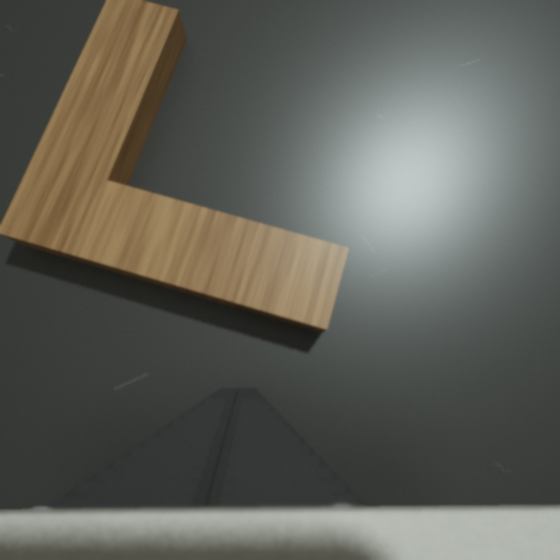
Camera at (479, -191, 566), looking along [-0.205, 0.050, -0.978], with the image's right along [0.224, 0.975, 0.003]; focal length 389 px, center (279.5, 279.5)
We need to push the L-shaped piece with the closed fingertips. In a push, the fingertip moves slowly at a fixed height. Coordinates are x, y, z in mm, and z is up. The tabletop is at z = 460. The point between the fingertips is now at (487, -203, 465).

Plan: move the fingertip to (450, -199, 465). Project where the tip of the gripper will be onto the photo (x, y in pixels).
(229, 262)

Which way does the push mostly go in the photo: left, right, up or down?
up

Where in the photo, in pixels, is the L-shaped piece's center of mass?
(152, 183)

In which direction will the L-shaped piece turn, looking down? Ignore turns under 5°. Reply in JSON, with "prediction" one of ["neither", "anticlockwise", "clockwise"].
{"prediction": "anticlockwise"}
